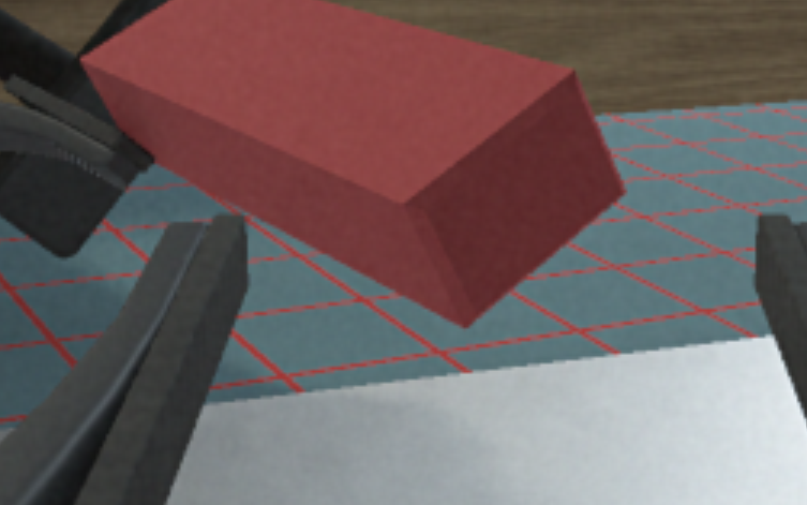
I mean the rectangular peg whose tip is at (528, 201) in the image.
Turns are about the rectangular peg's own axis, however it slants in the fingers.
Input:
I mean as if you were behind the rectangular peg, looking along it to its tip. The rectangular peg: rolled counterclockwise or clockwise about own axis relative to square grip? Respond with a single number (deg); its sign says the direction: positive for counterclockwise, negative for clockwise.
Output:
+19
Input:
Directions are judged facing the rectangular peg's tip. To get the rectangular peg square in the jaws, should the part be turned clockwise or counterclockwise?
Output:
counterclockwise
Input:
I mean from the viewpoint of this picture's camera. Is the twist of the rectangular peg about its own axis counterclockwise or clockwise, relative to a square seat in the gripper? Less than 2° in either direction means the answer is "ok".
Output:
clockwise
